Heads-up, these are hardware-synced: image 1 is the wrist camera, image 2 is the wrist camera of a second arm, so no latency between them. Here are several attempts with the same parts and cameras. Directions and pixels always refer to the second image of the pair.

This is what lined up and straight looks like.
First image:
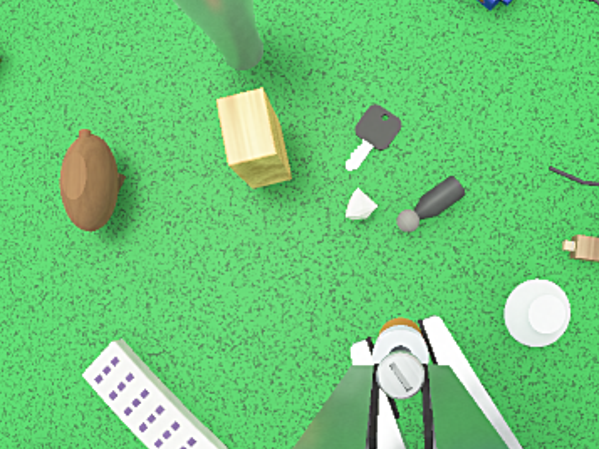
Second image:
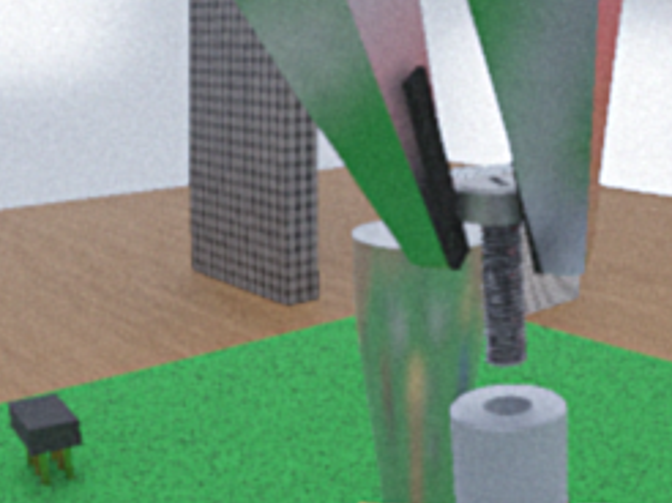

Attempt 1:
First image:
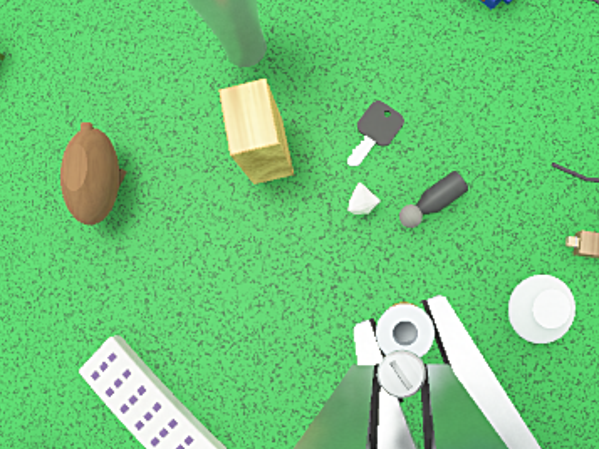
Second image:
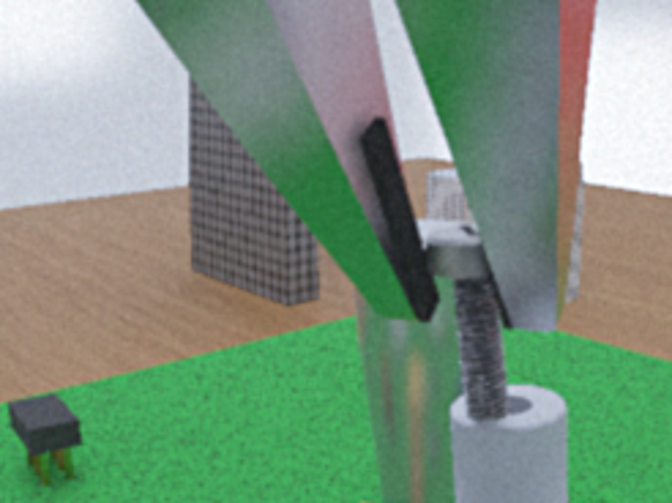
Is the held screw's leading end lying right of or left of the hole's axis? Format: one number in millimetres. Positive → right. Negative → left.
-2.8

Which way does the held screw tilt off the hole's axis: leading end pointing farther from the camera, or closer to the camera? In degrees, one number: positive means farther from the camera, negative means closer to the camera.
-1

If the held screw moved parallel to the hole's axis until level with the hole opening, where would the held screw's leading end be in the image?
x=488, y=428

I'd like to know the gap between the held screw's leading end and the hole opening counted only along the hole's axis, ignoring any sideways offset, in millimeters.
1.9
